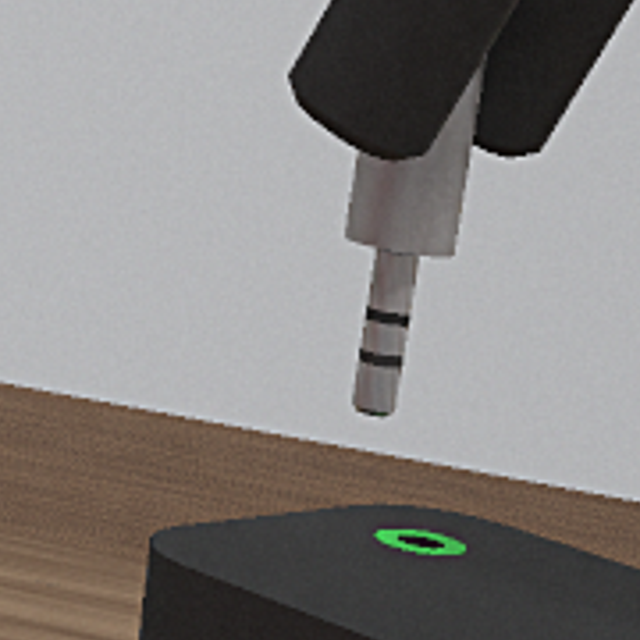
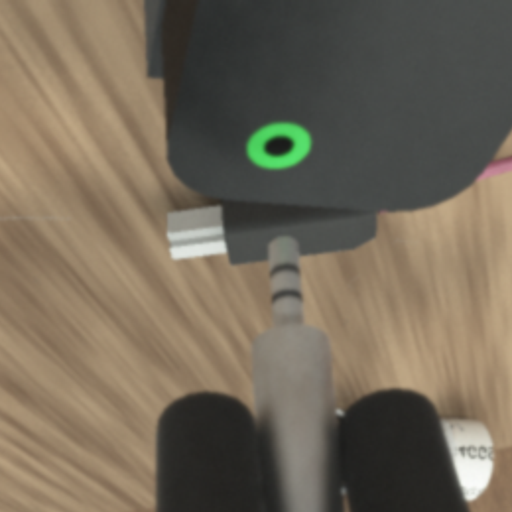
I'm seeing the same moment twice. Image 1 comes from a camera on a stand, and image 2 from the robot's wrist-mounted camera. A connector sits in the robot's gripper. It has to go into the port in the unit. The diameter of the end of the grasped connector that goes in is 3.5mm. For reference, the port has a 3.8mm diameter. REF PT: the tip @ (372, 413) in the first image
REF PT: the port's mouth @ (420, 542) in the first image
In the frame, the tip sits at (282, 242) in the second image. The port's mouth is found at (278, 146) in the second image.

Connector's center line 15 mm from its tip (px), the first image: (400, 233)
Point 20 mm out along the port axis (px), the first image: (451, 299)
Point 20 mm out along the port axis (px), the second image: (293, 293)
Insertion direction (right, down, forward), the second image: [-0.04, -0.93, 0.37]
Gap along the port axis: 9.4 mm
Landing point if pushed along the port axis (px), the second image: (276, 178)
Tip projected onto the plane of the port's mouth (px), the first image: (358, 524)

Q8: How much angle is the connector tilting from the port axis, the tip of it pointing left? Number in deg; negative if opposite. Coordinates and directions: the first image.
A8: 2

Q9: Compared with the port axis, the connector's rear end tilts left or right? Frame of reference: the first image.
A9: Right

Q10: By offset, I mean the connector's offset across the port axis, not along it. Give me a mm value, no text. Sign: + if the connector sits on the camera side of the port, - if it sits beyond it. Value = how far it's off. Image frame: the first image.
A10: -2.3

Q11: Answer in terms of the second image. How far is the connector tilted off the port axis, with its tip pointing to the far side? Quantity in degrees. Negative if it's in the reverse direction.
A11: 2

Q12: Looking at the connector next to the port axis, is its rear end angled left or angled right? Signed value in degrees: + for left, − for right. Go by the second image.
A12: 1
